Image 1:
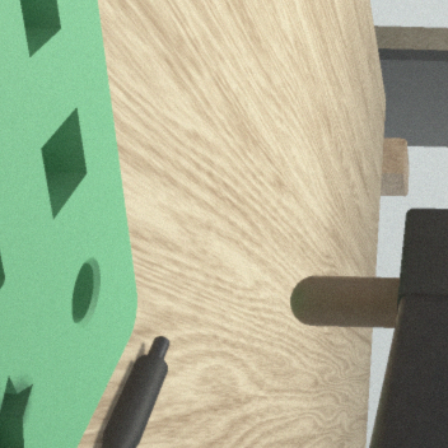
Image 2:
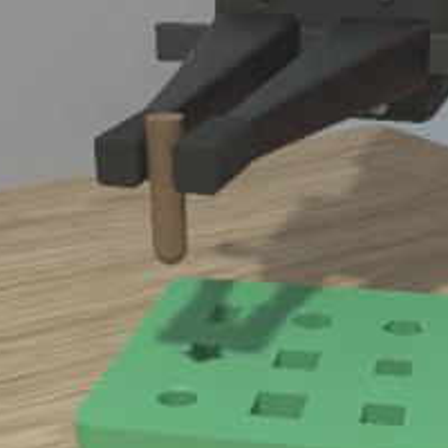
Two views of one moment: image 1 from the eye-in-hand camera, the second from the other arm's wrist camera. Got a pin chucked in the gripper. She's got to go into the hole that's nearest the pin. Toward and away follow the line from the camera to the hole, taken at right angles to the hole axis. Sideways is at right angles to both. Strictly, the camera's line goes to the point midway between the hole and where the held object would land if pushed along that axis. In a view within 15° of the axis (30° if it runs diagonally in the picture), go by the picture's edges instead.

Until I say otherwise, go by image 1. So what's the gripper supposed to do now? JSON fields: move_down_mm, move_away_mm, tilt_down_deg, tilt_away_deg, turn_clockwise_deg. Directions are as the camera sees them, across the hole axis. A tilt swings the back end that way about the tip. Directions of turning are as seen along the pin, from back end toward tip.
{"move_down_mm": -0.2, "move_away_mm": 0.0, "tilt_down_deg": 0, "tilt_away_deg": 0, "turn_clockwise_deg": 0}
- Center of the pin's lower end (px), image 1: (290, 299)
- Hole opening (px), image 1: (86, 292)
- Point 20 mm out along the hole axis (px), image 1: (217, 296)
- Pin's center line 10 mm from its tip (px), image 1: (356, 301)
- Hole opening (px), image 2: (178, 396)
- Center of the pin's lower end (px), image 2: (171, 263)
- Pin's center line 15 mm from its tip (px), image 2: (167, 192)
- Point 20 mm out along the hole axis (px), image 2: (174, 313)
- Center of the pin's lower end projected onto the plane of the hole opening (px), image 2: (177, 395)
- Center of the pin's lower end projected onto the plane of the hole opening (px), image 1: (86, 294)
